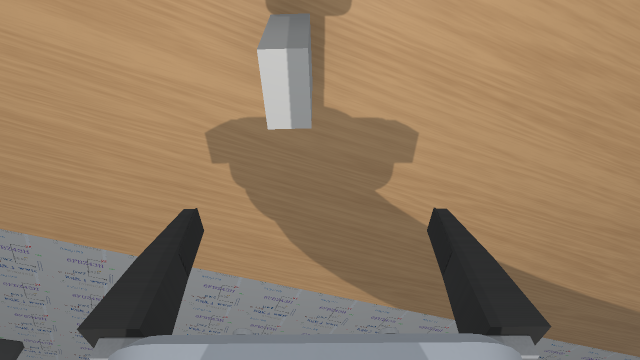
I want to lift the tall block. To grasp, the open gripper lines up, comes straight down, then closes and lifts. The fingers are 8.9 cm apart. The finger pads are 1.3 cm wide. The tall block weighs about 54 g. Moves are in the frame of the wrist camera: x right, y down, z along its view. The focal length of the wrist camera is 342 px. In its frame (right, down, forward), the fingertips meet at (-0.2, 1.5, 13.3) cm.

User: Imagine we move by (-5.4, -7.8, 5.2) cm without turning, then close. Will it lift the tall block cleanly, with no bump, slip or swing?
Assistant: No.

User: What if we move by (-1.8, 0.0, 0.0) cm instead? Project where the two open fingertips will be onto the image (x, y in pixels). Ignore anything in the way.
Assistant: (153, 219) and (382, 219)

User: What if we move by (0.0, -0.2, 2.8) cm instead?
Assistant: (221, 207) and (411, 207)
